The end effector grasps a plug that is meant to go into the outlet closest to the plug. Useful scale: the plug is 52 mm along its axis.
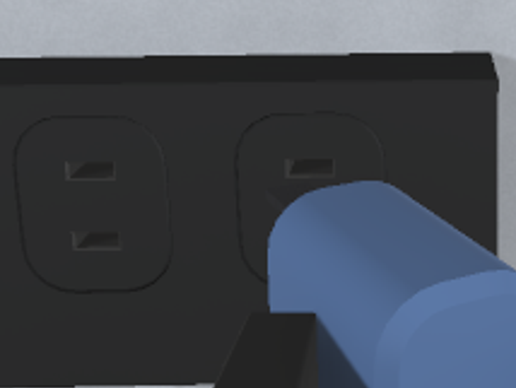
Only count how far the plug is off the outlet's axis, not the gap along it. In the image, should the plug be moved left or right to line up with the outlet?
Right

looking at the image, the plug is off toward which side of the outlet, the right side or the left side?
the left side

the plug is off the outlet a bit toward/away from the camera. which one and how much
toward, 5.8 mm

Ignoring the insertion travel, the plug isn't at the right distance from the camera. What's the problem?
It's too close to the camera.

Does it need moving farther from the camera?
Yes.

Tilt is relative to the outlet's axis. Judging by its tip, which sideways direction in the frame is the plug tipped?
Left
